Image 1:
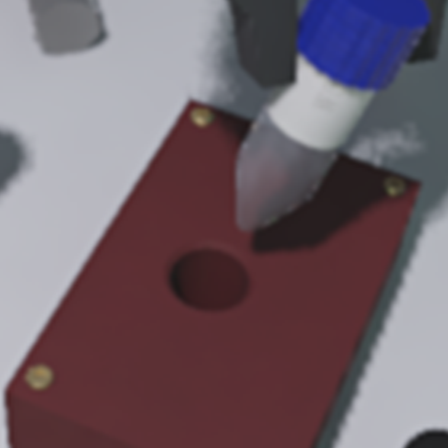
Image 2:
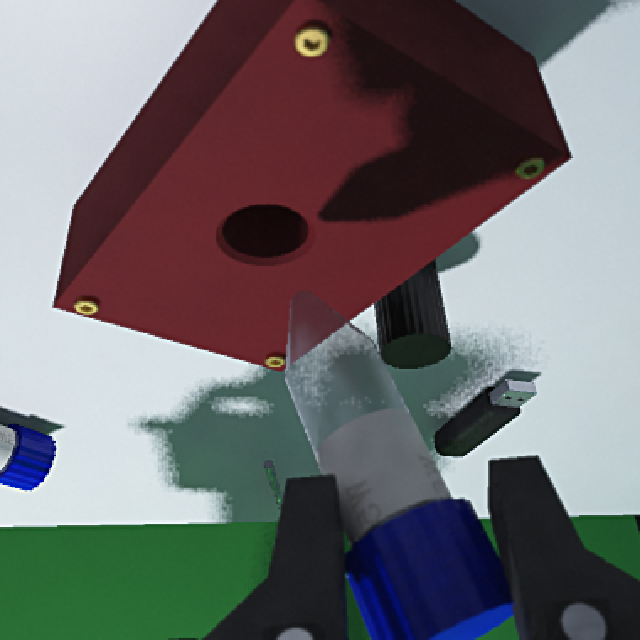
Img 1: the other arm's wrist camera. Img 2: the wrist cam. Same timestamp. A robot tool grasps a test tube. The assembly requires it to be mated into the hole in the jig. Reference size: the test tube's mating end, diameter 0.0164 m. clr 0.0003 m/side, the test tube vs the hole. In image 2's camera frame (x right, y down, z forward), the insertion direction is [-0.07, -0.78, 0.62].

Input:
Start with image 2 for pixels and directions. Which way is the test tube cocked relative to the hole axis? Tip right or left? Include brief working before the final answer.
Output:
Tip at [301, 297]
50 mm back along its center line: [422, 567]
If it were straight, that would be at [315, 597]
The difference has a component of 108.0 px right
At about 7.1 px/mm, that's 108.0 / 7.1 = 15.2 mm
Its tail end leans asin(15.2 / 50) = 18° that way, so its tip points left
So: Left
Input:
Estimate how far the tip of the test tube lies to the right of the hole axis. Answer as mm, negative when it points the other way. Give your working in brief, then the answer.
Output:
Tip at [301, 297], hole at [265, 236]
Gap along the axis ≈ 14.7 mm
Pushed straight in, it lands at [298, 234]
Its miss has a component of 32.5 px right
Scale that way ≈ 5.13 px/mm
Offset = 32.5 / 5.13 = 6.3 mm
So: 6.3
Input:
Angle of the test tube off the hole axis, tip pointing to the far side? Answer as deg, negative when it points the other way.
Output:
3
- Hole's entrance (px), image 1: [210, 275]
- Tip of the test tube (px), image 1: [246, 225]
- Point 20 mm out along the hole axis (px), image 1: [219, 212]
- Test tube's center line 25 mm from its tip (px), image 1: [297, 135]
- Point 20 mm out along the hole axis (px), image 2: [266, 325]
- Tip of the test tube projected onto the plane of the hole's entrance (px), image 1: [238, 270]
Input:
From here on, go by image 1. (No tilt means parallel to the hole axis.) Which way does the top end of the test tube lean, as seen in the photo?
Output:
Right
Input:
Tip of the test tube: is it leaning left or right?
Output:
Left.
